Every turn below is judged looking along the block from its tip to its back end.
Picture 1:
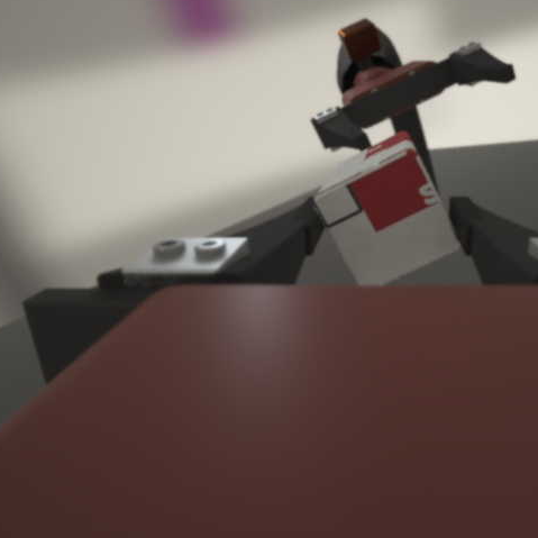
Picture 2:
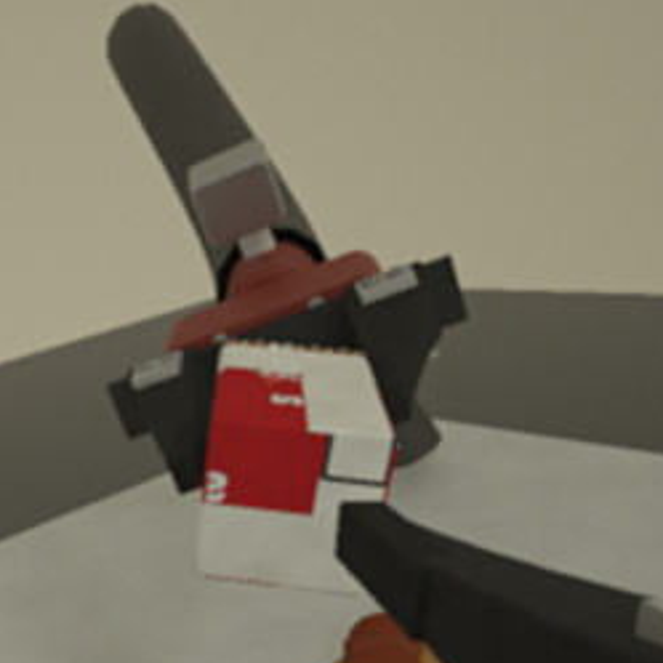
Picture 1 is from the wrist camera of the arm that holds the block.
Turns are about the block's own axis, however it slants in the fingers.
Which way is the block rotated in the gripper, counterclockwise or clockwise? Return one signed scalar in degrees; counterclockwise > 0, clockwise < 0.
-27
